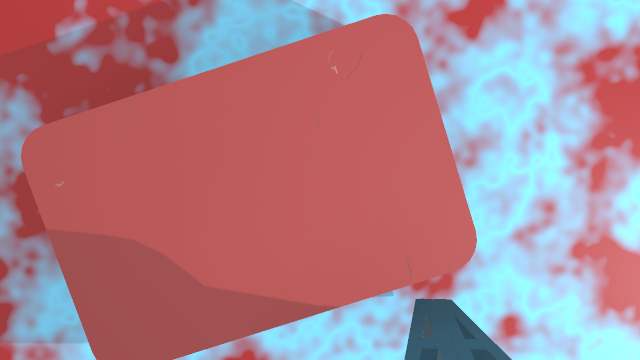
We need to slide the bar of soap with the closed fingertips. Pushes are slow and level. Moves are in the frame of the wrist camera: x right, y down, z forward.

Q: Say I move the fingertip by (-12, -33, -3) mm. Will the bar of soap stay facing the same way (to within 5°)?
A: No.

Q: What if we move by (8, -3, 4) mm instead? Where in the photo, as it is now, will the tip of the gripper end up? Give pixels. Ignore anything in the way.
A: (458, 295)
